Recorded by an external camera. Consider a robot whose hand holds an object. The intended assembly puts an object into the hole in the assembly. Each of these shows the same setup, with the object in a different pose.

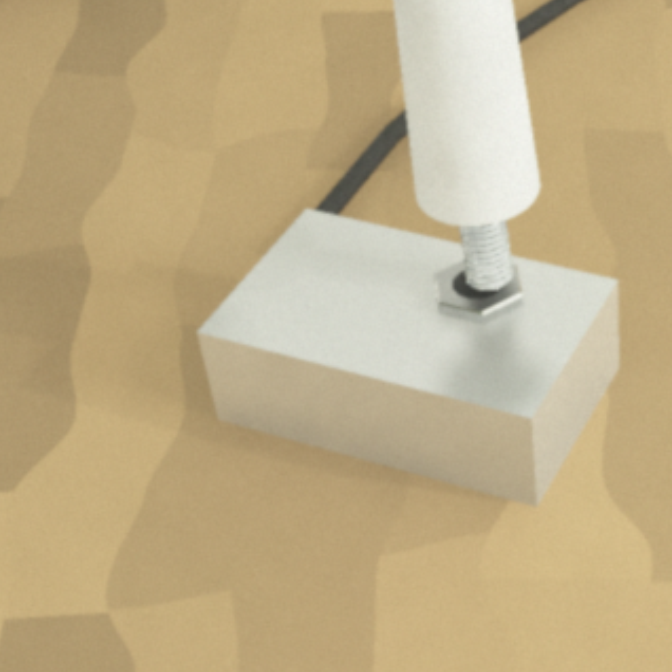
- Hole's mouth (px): (478, 283)
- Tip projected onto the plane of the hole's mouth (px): (489, 279)
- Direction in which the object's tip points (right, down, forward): [0.06, 0.70, 0.71]

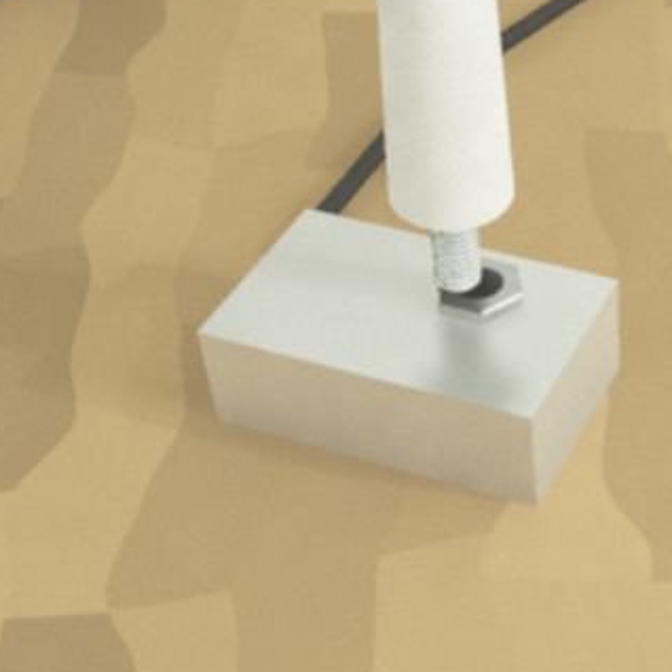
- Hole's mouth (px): (478, 283)
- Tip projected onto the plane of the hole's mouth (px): (458, 283)
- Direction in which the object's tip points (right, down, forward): [0.00, 0.68, 0.74]

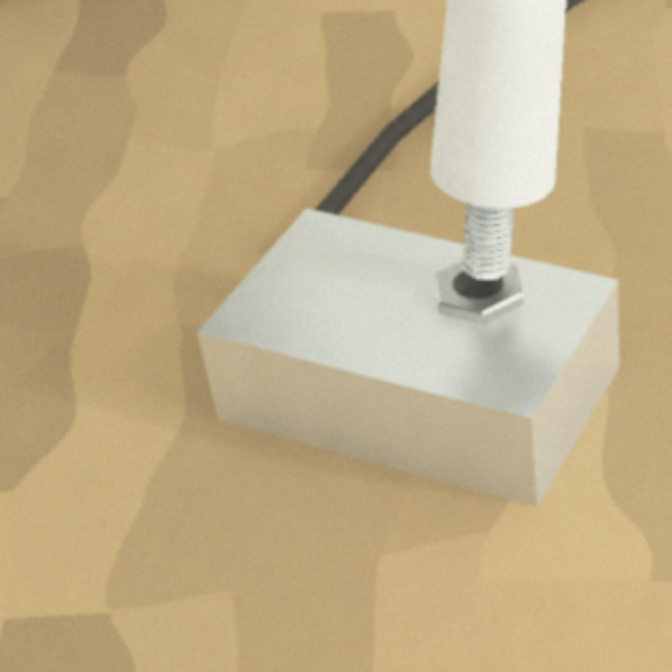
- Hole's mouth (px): (478, 283)
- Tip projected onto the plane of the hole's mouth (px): (486, 279)
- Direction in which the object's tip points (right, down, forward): [-0.11, 0.75, 0.65]

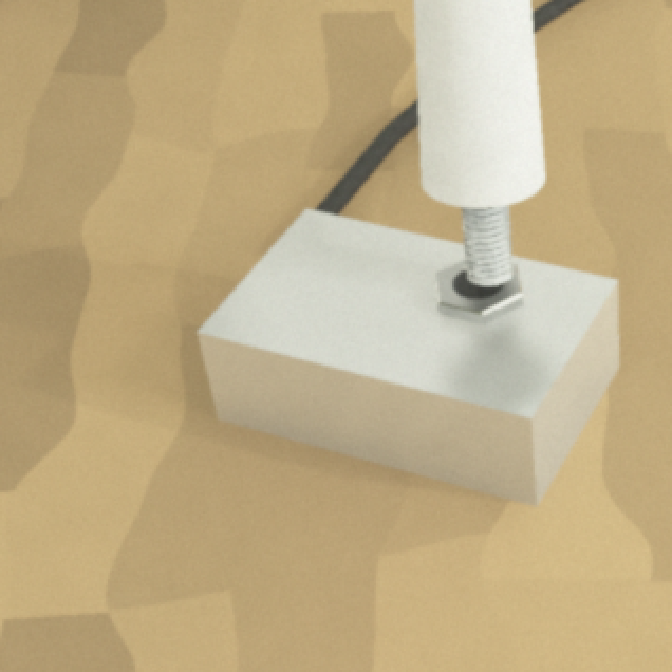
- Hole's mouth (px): (478, 283)
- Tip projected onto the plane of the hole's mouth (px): (489, 280)
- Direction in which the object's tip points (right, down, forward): [0.01, 0.79, 0.61]

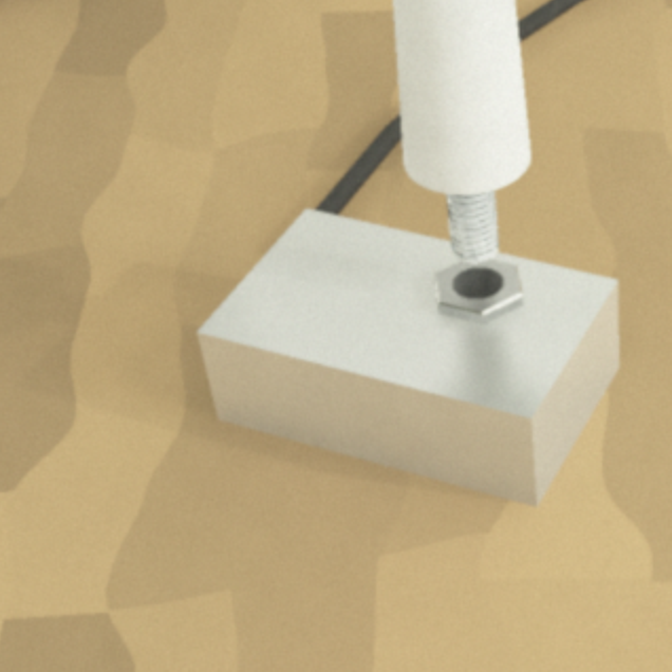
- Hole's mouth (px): (478, 283)
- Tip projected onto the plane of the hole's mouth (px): (478, 283)
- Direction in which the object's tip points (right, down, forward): [0.02, 0.71, 0.70]

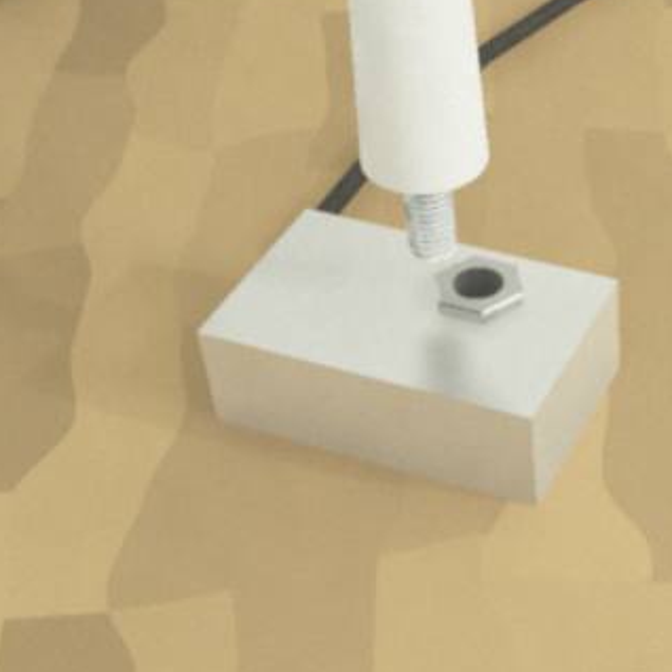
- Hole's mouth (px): (478, 283)
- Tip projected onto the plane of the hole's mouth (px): (437, 287)
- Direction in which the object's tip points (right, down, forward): [0.01, 0.71, 0.71]

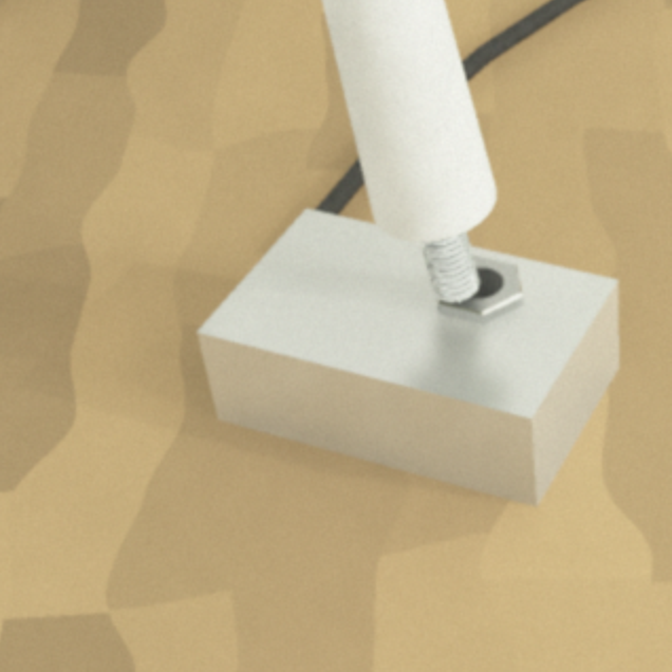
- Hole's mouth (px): (478, 283)
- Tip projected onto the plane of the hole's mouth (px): (456, 290)
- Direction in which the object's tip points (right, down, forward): [0.13, 0.68, 0.72]

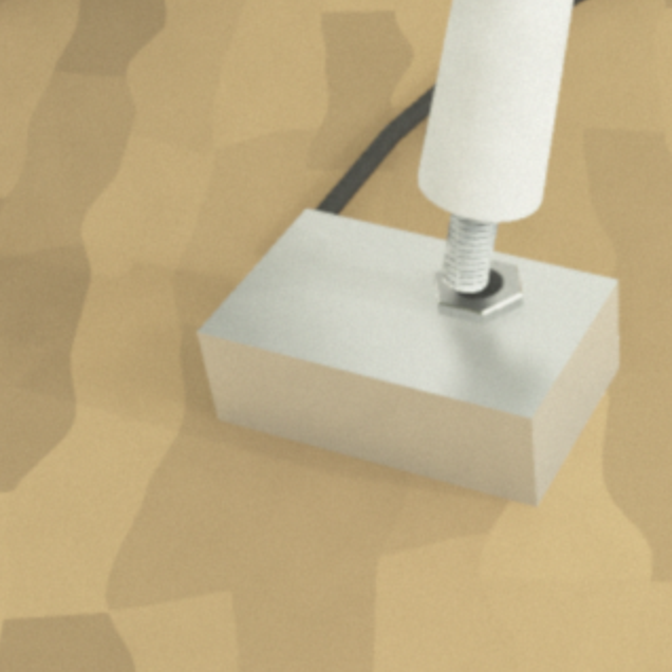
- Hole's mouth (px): (478, 283)
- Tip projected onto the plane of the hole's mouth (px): (464, 291)
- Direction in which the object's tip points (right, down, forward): [-0.20, 0.75, 0.63]
